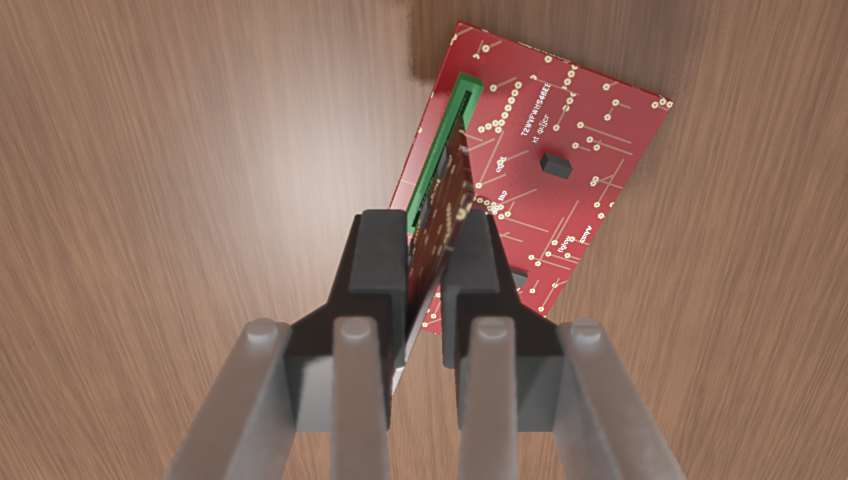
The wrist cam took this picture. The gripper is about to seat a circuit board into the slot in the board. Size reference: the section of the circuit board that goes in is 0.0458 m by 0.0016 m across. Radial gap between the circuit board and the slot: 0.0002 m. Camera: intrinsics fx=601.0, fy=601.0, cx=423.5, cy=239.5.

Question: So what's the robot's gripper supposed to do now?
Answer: Tilt the circuit board's rear end 8.5° away from the camera, pivoting on its leading end. Move the circuit board 2.5 mm right and 4.8 mm towards the camera. Then slide it straight in.
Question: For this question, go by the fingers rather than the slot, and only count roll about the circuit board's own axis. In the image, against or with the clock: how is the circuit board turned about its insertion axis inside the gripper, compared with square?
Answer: with the clock
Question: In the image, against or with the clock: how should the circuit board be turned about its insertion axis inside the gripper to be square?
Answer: against the clock
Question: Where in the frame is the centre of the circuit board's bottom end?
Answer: (432, 190)
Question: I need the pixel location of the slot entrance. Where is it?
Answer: (439, 163)
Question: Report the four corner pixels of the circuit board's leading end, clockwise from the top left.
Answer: (457, 115), (462, 117), (409, 258), (404, 256)
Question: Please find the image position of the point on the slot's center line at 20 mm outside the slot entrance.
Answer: (441, 196)
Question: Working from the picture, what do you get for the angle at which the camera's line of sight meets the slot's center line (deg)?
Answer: 25.0°
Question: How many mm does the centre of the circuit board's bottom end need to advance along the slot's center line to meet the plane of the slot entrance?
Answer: 7.5 mm
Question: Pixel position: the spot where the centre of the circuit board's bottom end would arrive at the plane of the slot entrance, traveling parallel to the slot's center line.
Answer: (431, 178)
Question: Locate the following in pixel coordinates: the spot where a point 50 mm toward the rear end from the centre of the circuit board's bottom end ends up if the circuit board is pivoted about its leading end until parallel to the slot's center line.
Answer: (434, 298)
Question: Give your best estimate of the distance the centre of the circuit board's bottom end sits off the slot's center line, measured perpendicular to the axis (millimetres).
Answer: 5.4 mm
